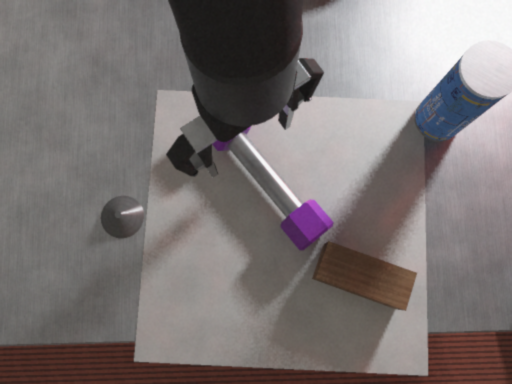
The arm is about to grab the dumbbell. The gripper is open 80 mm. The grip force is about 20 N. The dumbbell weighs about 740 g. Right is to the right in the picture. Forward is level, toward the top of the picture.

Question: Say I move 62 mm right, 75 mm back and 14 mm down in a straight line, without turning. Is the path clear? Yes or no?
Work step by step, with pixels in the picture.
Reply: Path of the gripper's tip: [248, 147] to [310, 223]
Height above the table: 59 mm to 45 mm
Nothing is in the way.
Answer: Yes
